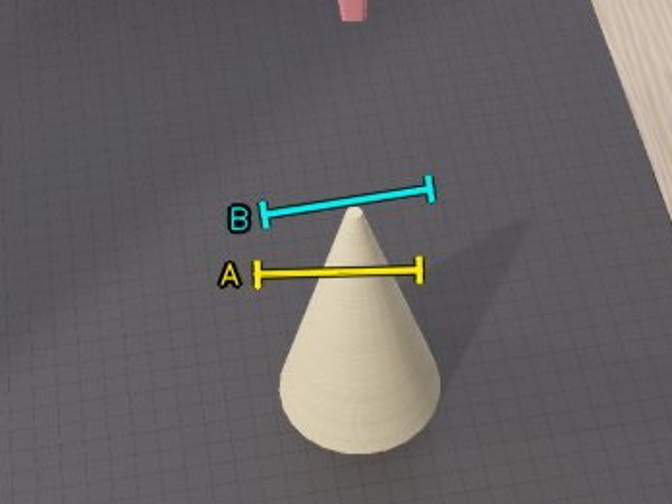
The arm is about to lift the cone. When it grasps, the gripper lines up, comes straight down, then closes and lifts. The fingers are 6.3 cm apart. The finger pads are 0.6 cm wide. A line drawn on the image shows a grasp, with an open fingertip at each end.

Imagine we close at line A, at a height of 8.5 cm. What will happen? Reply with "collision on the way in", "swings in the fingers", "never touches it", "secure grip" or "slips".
secure grip
